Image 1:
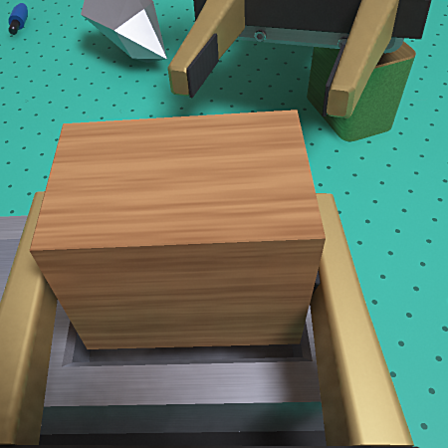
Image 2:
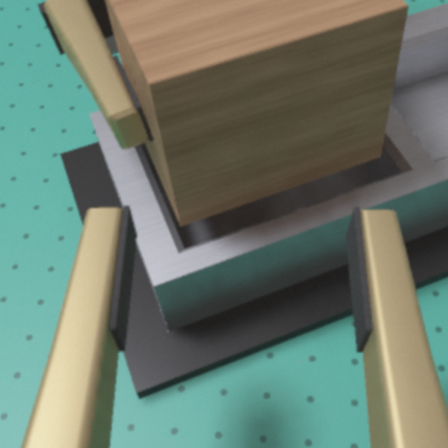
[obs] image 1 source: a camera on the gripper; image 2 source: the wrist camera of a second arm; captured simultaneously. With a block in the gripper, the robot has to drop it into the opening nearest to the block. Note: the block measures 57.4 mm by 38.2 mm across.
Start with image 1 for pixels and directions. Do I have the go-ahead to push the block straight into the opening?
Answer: Yes. It's lined up and straight, so slide it straight in.
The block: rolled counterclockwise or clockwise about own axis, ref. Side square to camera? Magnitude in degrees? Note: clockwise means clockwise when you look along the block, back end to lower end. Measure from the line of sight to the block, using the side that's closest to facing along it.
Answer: 6.9° clockwise
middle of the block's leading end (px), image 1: [191, 285]
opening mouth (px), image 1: [185, 286]
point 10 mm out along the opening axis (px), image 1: [182, 267]
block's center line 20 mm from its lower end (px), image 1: [186, 246]
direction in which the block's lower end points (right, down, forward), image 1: [0.08, 0.63, 0.77]
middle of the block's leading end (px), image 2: [255, 142]
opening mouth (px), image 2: [264, 148]
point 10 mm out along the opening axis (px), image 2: [263, 122]
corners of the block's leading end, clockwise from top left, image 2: [138, 129], [318, 72], [380, 157], [180, 227]
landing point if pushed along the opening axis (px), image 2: [256, 147]
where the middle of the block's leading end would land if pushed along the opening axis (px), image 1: [192, 289]
